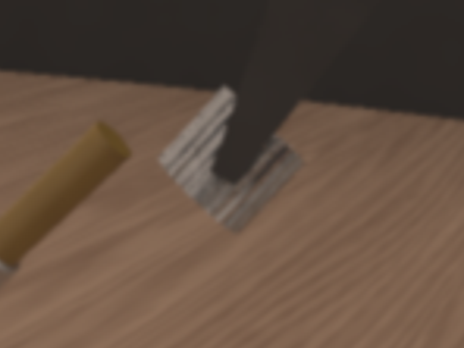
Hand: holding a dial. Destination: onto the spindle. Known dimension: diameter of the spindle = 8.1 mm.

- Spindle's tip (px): (114, 139)
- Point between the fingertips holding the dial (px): (230, 160)
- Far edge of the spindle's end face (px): (119, 135)
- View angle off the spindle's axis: 74°
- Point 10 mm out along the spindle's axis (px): (156, 98)
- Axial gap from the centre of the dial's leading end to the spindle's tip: 4 mm
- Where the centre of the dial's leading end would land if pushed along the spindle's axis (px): (182, 210)
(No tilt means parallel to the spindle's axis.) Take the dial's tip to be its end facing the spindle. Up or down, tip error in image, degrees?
Down 4°
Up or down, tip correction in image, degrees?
Up 4°
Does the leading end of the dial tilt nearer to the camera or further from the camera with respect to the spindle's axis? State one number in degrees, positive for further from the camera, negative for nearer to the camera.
-9
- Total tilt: 9°
